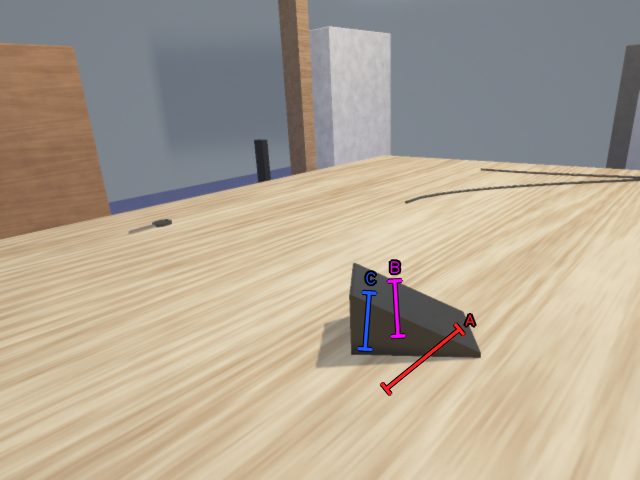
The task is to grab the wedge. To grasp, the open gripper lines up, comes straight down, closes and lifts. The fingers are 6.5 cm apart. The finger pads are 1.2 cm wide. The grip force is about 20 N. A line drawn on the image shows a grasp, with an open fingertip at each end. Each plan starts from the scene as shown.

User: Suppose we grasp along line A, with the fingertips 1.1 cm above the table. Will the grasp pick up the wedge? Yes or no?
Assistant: No

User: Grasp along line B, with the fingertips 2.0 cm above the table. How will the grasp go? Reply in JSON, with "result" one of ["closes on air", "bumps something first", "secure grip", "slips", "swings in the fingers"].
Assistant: {"result": "secure grip"}
